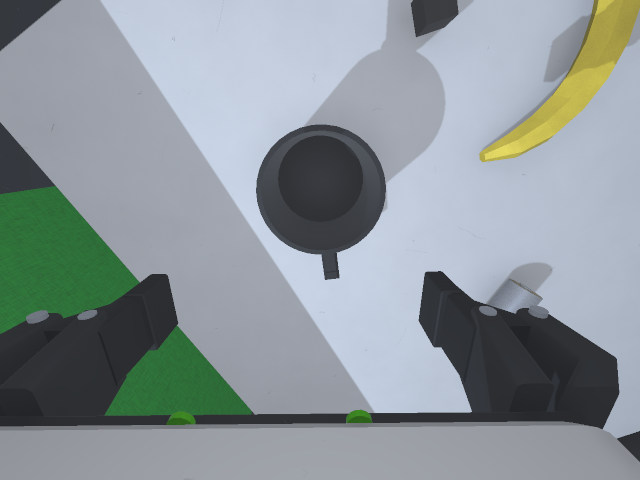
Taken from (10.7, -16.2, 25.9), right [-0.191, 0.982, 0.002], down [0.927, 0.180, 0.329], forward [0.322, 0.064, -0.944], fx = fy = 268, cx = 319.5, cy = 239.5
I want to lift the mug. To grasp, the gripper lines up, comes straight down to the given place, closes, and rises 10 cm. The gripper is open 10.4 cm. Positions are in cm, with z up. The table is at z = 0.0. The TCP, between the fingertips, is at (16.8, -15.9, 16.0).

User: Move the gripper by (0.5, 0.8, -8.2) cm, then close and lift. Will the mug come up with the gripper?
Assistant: No
